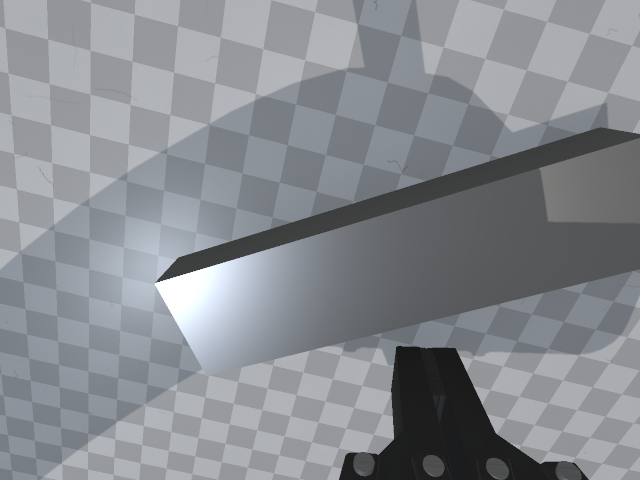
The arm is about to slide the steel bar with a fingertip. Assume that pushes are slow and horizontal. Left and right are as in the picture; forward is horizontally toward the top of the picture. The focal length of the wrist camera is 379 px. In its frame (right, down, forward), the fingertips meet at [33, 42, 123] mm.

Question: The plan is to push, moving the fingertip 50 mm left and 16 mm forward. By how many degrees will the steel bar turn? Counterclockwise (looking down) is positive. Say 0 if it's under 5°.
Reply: -14

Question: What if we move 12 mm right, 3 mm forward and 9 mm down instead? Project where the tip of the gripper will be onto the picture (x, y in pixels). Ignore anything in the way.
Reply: [453, 345]
